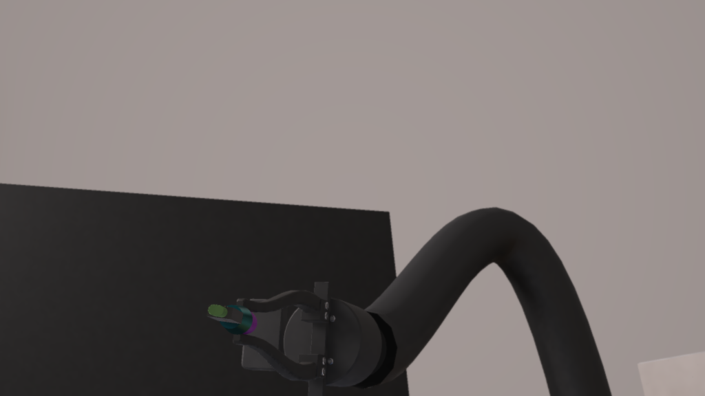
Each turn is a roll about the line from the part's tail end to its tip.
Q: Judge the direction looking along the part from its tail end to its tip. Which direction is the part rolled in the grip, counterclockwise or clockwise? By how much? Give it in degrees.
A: Counterclockwise, 6 deg
